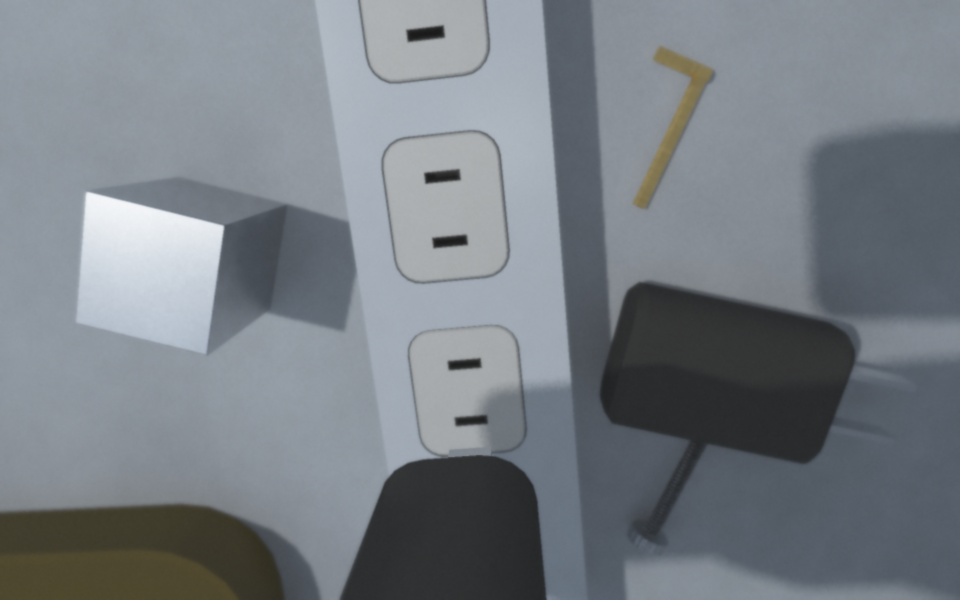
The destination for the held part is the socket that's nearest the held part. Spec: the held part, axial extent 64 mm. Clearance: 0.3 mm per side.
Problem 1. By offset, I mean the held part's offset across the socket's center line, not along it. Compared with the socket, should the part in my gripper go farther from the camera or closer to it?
It should go farther from the camera.
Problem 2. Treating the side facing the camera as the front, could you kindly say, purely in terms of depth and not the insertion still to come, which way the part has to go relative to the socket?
Toward the back
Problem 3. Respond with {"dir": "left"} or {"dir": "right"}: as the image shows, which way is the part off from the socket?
{"dir": "right"}
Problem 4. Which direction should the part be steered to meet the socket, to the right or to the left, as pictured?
It should be steered to the left.
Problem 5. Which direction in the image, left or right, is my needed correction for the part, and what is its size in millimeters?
Left, 4 mm
